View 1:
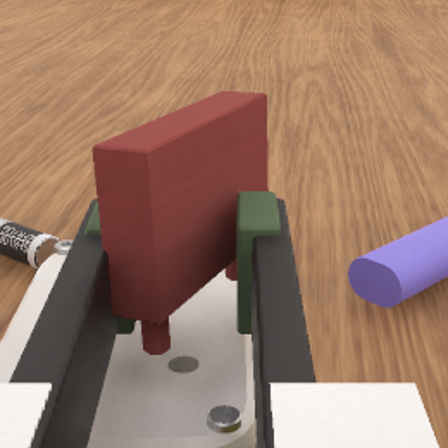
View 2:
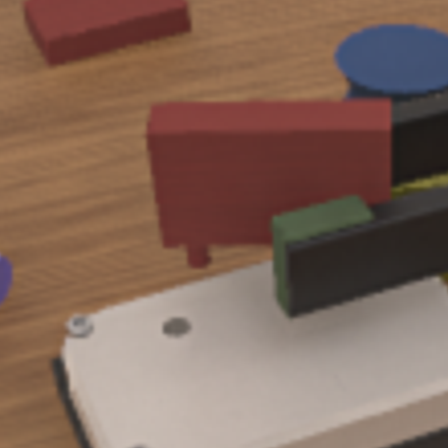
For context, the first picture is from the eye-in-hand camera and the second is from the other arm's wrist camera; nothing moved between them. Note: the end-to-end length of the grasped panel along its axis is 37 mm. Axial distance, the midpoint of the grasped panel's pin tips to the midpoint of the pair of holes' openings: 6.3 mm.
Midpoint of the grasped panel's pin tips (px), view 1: (200, 310)
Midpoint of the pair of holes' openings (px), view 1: (188, 320)
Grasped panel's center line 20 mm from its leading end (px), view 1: (195, 211)
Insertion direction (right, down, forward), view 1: [0.00, 0.91, 0.42]
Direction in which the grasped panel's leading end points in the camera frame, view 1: [0.03, 0.92, 0.38]
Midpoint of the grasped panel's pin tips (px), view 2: (280, 262)
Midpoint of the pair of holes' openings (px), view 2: (252, 304)
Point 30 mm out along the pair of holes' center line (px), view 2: (245, 185)
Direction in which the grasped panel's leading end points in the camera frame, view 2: [0.03, 0.66, 0.75]
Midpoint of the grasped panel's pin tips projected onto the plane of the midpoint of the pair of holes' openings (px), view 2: (281, 286)
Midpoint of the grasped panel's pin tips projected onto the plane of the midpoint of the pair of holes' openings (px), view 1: (201, 339)

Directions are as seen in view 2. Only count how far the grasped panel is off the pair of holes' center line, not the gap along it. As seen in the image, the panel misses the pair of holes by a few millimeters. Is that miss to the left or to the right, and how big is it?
To the right, 6.0 mm

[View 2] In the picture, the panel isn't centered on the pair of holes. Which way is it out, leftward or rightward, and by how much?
Rightward, 6.0 mm

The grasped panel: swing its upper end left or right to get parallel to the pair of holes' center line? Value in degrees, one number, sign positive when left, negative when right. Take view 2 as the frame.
-1

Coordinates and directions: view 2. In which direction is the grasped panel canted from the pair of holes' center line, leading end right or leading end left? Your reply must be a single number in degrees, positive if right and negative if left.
1

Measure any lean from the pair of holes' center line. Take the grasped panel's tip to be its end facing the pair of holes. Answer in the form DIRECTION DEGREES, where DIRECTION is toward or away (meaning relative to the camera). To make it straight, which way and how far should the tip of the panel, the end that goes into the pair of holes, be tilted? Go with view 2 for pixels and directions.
toward 3

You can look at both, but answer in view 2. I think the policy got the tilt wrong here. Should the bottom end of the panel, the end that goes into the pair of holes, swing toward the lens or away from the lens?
toward

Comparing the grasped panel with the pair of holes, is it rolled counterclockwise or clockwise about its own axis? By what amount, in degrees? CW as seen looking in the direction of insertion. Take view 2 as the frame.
25° clockwise

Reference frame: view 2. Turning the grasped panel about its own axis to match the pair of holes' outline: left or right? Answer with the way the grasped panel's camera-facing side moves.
Right

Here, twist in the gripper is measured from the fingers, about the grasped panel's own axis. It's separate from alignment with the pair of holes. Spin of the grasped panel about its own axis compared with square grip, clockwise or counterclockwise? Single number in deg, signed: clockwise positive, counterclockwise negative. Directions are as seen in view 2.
25

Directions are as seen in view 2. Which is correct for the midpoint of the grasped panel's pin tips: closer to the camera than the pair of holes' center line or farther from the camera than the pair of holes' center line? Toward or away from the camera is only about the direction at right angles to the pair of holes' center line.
Farther

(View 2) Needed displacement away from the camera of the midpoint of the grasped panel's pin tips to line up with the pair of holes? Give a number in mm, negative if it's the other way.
-5.2

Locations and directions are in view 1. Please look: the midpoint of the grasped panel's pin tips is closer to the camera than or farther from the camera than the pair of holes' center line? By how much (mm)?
7.6 mm closer

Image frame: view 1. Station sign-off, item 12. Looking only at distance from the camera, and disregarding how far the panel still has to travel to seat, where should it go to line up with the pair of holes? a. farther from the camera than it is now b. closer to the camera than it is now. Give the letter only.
a
